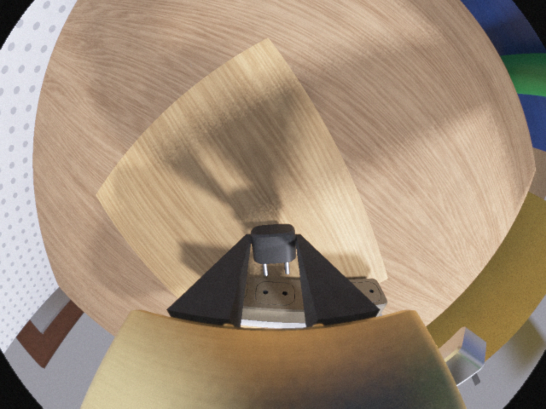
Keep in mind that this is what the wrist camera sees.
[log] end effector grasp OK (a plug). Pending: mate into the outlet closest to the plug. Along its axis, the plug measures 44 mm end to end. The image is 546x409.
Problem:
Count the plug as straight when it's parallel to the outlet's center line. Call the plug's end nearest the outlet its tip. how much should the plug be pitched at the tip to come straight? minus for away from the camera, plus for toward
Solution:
-7°
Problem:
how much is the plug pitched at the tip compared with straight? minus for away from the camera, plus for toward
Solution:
+7°
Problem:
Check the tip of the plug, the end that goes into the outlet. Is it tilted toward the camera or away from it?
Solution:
Toward the camera
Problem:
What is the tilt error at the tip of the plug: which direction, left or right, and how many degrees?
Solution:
Right, 8°
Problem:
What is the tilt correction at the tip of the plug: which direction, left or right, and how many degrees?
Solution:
Left, 8°
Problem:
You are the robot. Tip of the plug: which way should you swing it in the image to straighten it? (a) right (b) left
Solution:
b
